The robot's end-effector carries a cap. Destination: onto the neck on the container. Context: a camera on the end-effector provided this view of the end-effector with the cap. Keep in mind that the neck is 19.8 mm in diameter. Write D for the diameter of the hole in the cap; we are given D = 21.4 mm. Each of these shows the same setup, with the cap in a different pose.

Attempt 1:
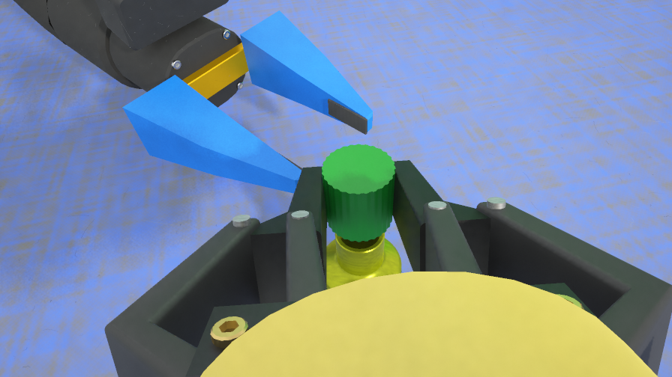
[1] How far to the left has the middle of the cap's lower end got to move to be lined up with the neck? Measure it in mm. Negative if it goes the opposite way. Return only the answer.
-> 0
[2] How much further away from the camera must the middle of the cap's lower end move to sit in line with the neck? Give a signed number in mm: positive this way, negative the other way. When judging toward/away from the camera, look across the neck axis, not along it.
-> 0
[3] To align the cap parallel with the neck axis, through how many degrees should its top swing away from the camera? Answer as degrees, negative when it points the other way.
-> 0.0
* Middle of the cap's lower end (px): (359, 215)
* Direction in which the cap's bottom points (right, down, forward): [0.05, 0.70, 0.71]
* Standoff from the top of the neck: 10 mm

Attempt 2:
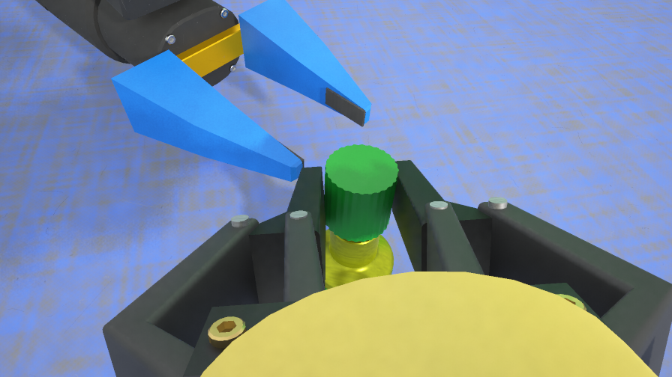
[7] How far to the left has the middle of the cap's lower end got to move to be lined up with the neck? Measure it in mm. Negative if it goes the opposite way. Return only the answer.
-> 0
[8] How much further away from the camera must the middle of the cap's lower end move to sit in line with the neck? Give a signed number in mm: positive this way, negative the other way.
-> 0
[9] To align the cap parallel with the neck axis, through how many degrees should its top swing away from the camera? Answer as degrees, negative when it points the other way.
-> -0.1
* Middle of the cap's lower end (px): (356, 215)
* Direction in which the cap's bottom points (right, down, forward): [-0.04, 0.70, 0.71]
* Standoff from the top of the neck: 5 mm

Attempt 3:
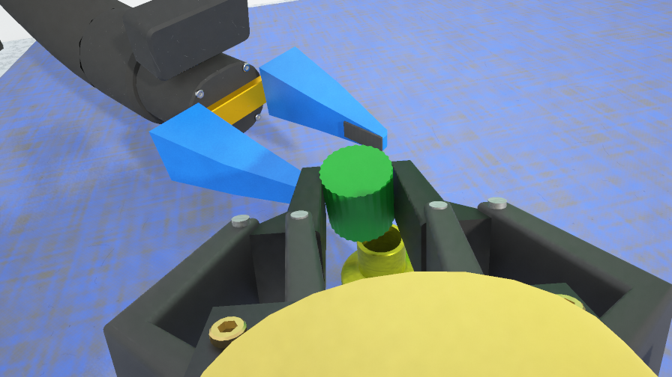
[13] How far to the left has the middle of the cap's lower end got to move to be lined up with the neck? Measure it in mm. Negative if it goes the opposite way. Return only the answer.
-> -7
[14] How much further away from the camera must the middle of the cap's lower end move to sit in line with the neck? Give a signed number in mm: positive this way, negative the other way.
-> 1
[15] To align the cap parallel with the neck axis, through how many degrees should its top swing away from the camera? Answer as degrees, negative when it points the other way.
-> 9.9
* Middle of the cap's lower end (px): (361, 215)
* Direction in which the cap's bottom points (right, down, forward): [0.13, 0.67, 0.73]
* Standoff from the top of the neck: 13 mm

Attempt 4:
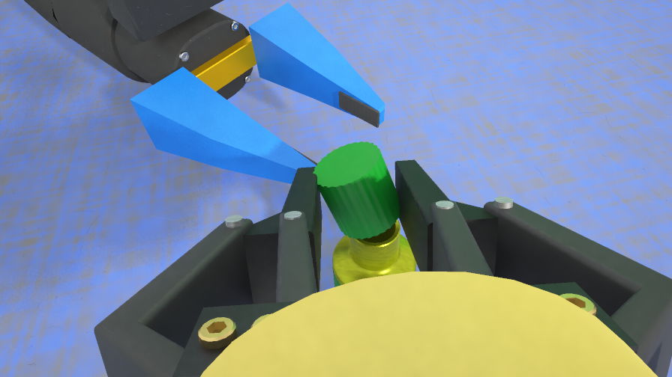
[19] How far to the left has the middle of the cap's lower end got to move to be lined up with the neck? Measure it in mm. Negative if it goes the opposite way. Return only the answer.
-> -2
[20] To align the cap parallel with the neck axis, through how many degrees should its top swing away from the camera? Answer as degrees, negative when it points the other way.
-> -7.7
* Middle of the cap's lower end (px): (370, 214)
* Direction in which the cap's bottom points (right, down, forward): [0.38, 0.75, 0.55]
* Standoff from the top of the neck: 7 mm

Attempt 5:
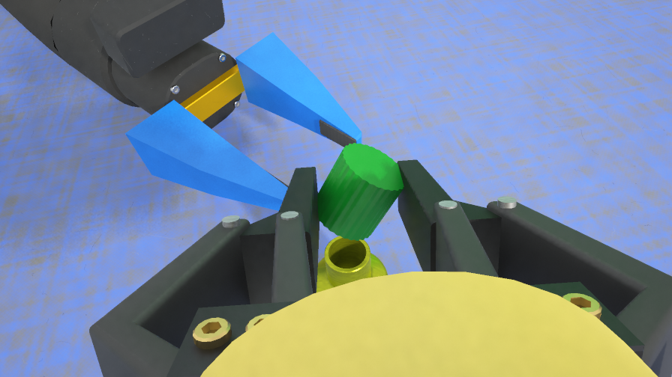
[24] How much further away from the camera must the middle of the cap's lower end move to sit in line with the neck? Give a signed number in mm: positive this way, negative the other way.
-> 2
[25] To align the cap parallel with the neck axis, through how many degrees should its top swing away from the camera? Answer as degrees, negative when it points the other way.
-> -8.2
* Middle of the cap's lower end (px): (343, 215)
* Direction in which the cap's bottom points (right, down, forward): [-0.43, 0.73, 0.54]
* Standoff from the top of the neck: 27 mm
